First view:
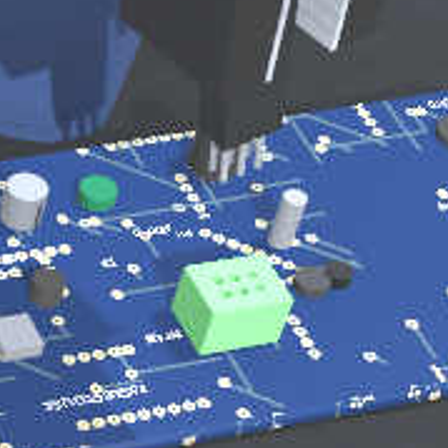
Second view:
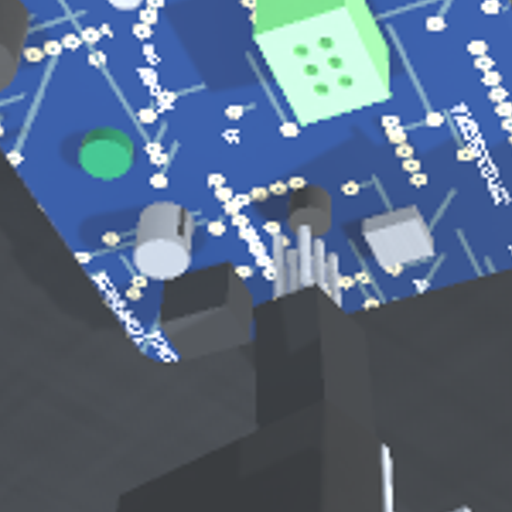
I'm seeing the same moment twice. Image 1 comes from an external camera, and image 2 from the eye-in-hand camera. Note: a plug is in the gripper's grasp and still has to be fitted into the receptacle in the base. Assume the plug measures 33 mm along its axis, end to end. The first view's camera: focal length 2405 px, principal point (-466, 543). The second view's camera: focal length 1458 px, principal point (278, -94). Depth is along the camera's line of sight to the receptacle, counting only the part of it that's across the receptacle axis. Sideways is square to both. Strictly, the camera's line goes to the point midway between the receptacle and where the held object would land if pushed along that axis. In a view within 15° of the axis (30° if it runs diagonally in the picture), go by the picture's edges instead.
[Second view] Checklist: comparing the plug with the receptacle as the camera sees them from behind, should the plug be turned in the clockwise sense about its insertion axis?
Yes

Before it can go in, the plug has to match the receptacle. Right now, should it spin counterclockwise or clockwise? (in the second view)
clockwise

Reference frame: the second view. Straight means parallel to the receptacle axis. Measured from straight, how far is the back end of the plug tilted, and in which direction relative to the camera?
10°, away from the camera

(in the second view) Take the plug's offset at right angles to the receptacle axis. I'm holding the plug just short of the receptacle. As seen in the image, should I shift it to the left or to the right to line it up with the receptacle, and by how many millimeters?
To the right, 1.5 mm

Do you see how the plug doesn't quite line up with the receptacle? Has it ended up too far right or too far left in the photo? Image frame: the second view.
It's ended up too far left.

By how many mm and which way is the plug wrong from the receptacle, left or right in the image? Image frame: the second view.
1.5 mm left

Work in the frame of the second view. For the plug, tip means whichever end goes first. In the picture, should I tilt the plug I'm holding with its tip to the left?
No

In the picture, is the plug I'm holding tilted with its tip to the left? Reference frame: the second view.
Yes

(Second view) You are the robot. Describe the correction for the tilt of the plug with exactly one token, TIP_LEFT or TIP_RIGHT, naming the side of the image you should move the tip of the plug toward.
TIP_RIGHT

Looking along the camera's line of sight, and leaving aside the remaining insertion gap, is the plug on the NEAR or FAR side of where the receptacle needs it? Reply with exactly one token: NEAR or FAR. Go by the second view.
FAR

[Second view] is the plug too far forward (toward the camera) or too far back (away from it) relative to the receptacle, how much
too far back, 5.2 mm
